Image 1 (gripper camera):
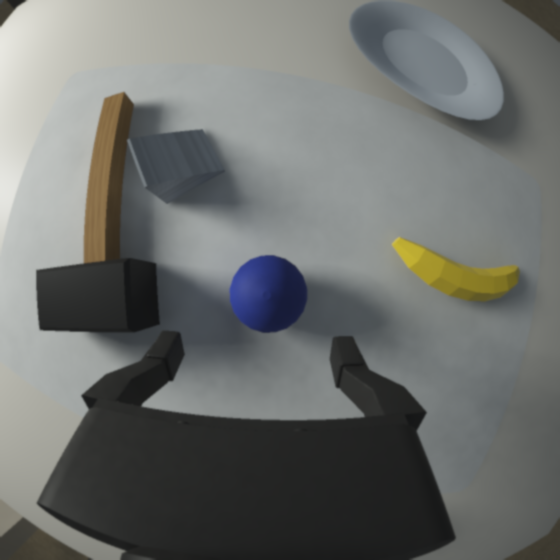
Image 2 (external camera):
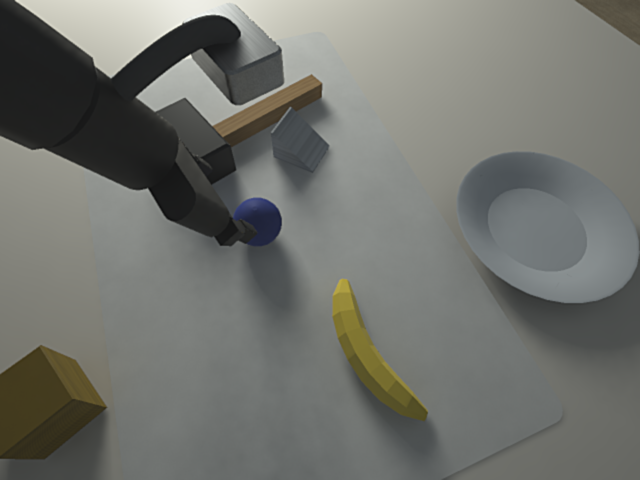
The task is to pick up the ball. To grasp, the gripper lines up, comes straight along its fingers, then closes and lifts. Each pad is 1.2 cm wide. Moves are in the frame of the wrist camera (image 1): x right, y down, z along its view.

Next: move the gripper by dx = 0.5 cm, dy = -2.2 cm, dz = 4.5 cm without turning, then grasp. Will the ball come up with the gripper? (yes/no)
yes
